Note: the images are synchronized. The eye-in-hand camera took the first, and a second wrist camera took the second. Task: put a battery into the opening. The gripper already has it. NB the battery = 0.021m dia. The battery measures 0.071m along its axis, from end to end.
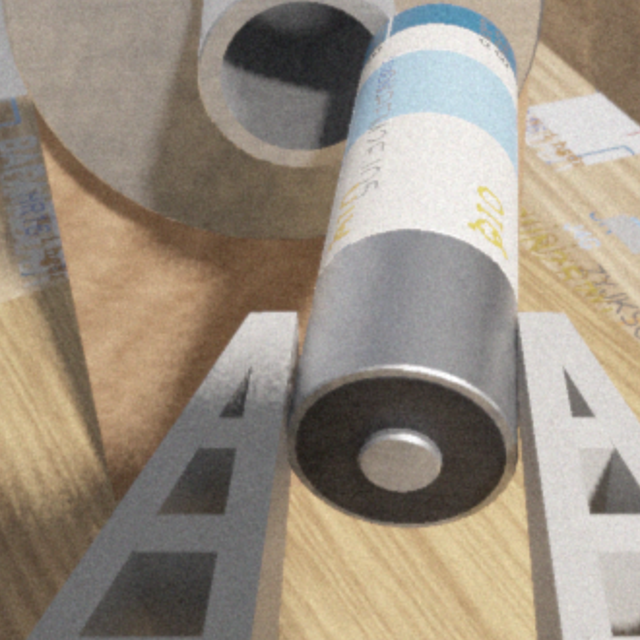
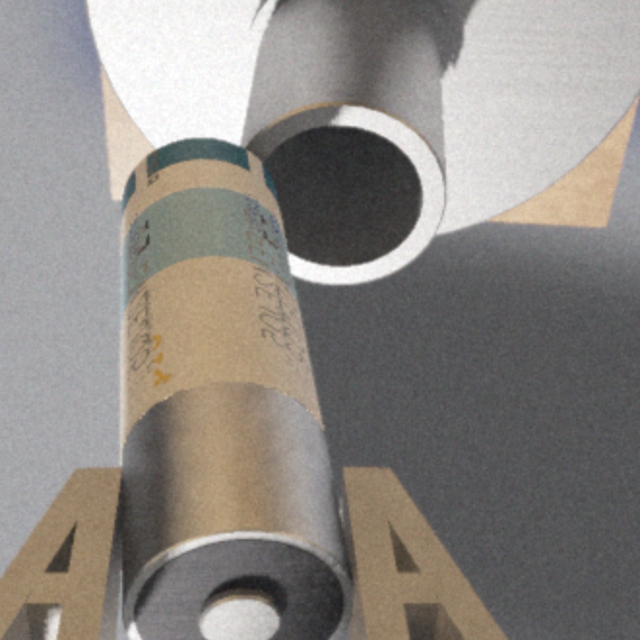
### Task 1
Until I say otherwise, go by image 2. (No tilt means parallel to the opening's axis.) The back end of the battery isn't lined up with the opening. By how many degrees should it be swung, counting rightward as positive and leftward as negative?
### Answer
-10°
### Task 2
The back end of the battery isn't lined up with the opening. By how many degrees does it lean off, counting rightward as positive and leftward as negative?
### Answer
+10°
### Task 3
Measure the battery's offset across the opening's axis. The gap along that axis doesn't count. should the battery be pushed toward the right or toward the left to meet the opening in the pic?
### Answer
toward the right
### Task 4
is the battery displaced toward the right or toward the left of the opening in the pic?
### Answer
toward the left
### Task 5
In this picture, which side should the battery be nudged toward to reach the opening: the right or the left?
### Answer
It should be nudged toward the right.
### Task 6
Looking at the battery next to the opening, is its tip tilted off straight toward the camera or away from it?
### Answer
Its tip is tilted off away from the camera.
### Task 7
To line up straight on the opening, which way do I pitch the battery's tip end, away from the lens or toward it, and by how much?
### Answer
Toward the lens, 4°
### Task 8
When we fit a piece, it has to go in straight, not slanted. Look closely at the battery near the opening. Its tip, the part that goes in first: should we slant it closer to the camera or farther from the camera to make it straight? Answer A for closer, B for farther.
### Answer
A
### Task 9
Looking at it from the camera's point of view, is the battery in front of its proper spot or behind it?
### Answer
behind
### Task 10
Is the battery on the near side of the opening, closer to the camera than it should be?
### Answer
No
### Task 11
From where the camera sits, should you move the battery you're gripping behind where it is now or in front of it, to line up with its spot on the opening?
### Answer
In front
